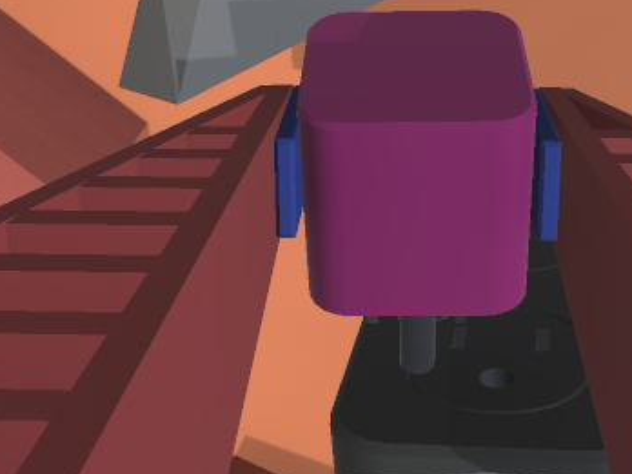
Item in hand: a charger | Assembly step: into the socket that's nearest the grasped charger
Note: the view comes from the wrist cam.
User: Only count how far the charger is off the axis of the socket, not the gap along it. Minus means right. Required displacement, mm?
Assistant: -11.9 mm
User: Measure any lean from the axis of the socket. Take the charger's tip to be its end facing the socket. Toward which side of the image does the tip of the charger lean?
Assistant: Left
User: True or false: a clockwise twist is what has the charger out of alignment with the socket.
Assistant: False
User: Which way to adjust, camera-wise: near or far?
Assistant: Far.
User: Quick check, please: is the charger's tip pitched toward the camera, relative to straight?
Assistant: No
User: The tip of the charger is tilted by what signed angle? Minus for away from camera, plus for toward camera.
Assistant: -13°
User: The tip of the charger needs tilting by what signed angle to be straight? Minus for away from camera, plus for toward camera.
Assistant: +13°
